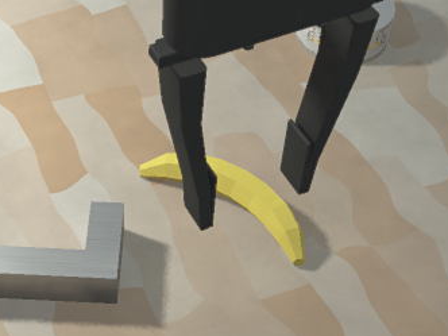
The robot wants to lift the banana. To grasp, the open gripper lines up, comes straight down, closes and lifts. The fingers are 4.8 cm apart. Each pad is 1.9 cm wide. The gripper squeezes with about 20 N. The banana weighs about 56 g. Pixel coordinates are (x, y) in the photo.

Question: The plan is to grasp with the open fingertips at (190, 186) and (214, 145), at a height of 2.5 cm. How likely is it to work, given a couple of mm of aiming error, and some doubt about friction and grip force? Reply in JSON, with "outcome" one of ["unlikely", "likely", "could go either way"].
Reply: {"outcome": "could go either way"}
